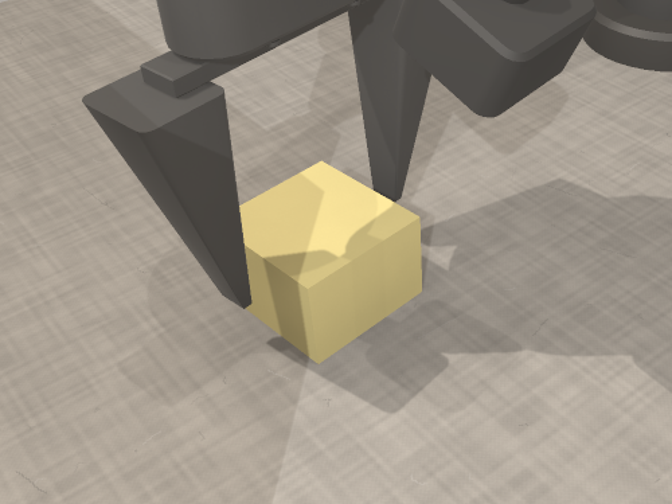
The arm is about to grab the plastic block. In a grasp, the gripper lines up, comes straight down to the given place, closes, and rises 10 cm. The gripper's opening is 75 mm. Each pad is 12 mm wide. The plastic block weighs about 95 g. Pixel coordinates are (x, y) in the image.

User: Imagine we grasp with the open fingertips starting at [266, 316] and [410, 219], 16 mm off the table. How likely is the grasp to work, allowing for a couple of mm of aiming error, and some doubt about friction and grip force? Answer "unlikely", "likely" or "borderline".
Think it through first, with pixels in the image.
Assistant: Way in: clear.
The fingers overlap it by 20 mm from their tips.
Width at the pads: 53 mm
Once gripped, the pads press on it head-on.
Weight: about 95 g
Center of mass: [320, 257], 8 mm horizontally from the middle of where it's gripped
The pads can hold that.
Answer: likely
